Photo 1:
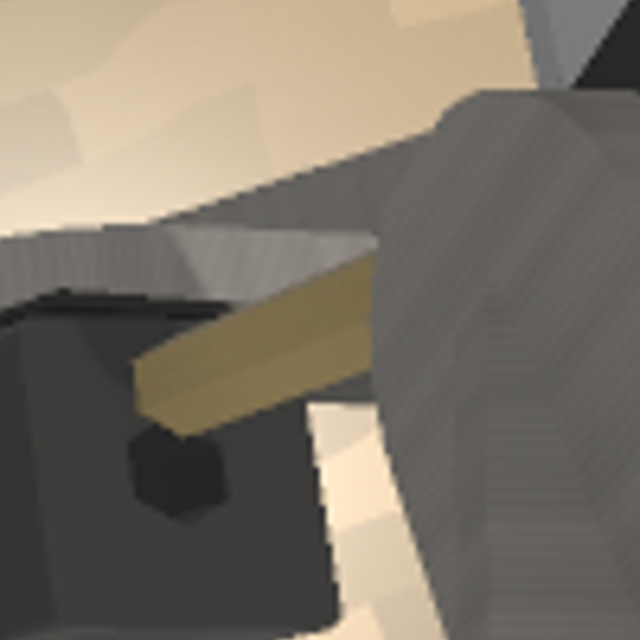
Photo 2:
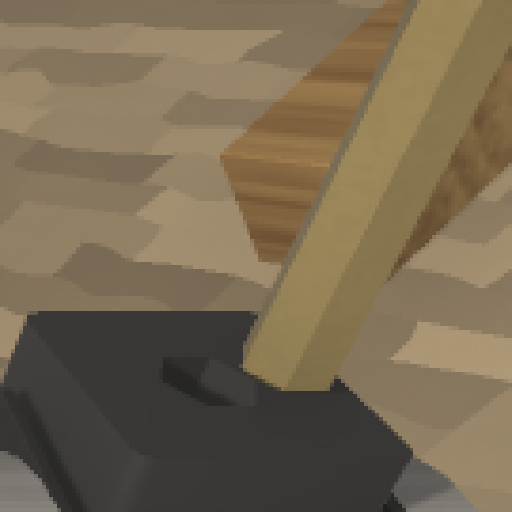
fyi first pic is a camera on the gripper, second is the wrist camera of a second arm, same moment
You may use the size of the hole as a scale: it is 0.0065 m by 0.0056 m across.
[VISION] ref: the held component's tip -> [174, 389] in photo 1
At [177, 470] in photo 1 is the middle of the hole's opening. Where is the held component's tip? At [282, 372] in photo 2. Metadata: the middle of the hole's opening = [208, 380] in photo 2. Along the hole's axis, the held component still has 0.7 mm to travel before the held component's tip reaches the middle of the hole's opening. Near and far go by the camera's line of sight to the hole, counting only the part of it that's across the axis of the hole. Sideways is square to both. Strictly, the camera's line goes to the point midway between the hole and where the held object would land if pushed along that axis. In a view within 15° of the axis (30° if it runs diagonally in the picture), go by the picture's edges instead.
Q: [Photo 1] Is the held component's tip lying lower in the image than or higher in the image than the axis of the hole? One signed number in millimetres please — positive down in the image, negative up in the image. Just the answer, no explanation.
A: -4
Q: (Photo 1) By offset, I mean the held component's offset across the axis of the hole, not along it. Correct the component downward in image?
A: Yes
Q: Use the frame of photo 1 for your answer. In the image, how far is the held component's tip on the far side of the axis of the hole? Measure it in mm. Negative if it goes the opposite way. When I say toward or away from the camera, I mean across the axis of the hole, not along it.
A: 2
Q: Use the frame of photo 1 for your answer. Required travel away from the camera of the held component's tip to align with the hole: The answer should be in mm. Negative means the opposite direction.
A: -2
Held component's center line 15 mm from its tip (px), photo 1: [315, 332]
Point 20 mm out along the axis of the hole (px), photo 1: [373, 403]
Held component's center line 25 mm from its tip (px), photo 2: [459, 20]
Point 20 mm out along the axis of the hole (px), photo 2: [336, 110]
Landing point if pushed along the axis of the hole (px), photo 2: [278, 381]
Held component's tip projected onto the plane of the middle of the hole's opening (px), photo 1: [167, 391]
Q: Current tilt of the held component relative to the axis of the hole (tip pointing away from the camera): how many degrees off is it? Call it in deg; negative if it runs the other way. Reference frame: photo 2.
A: 0
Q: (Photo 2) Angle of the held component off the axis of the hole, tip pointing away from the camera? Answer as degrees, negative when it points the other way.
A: 0
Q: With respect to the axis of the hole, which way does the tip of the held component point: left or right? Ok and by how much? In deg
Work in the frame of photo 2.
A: 0°
